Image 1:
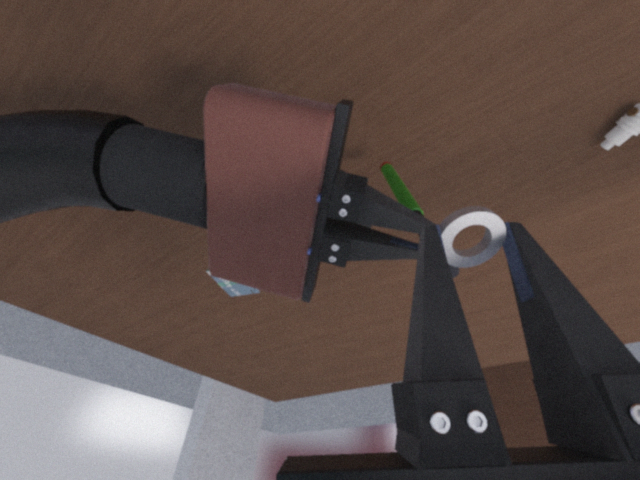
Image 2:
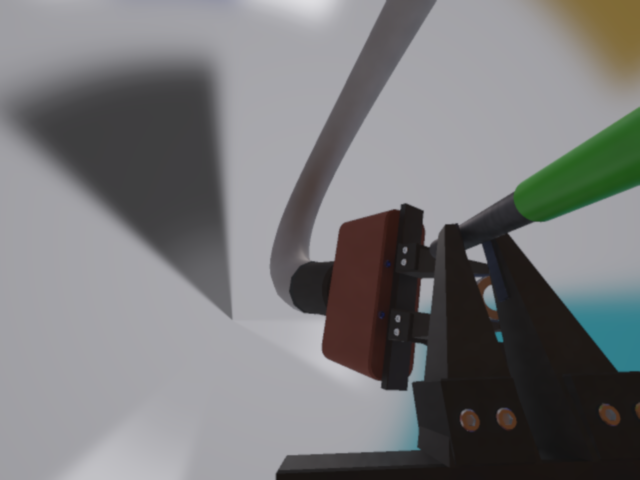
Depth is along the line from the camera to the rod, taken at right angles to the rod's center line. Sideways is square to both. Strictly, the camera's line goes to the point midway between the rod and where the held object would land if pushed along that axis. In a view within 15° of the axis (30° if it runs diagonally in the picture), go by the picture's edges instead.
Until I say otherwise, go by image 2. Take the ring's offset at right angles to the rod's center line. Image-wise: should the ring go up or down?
Up
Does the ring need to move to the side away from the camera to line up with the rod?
No
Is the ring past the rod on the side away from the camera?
Yes
